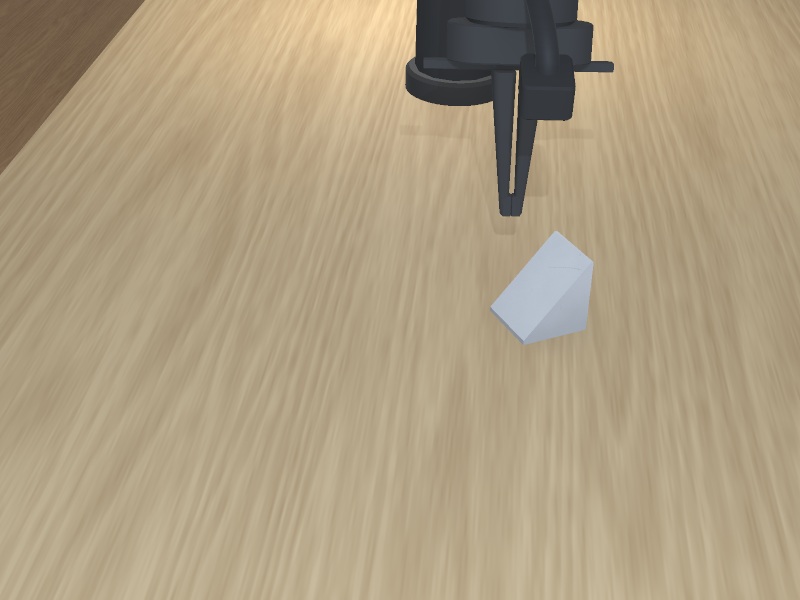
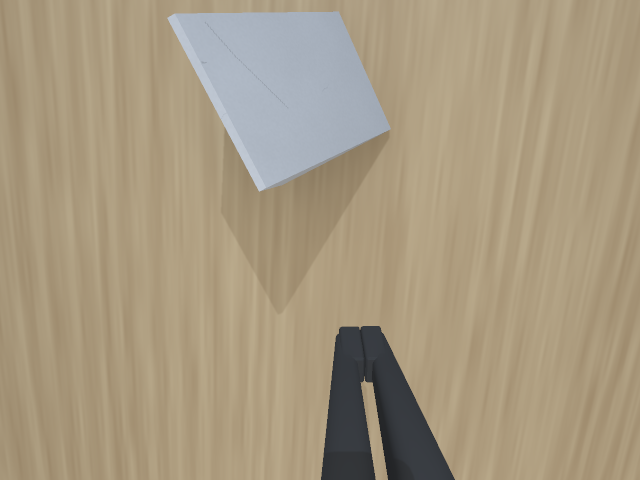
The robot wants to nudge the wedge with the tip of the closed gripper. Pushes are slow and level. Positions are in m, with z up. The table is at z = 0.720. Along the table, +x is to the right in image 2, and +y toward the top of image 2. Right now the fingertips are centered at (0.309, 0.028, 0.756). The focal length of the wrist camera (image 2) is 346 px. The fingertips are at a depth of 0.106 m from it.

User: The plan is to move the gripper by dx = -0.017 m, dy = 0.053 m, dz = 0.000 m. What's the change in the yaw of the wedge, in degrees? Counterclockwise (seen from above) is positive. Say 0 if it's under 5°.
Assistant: 0

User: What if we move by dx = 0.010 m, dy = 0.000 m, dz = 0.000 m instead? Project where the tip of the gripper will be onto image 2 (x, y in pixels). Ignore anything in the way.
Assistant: (392, 337)

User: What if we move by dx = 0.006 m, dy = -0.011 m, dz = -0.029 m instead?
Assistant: (366, 328)

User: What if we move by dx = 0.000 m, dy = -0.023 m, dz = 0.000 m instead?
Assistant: (358, 404)
